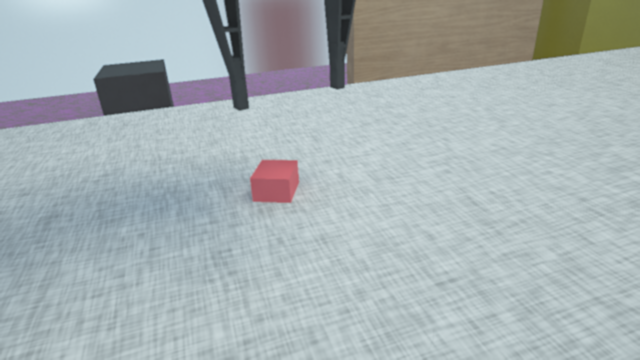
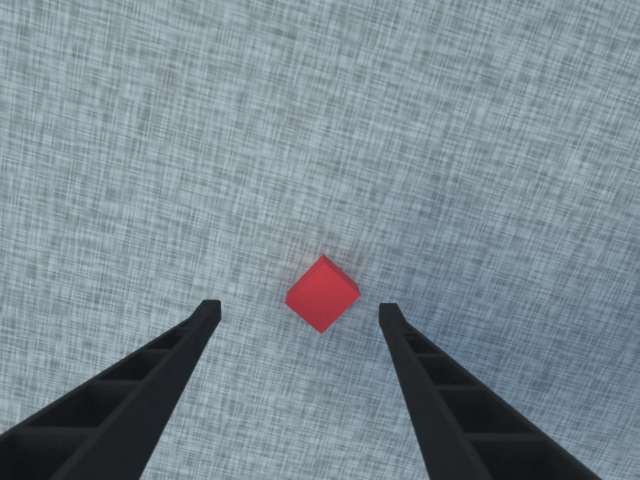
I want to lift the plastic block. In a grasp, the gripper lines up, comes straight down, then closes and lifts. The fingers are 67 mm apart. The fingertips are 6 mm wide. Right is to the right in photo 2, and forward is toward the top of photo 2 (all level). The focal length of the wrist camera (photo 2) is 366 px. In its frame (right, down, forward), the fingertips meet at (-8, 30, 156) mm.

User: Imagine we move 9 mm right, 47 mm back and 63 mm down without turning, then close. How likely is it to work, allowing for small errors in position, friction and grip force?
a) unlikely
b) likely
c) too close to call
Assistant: a
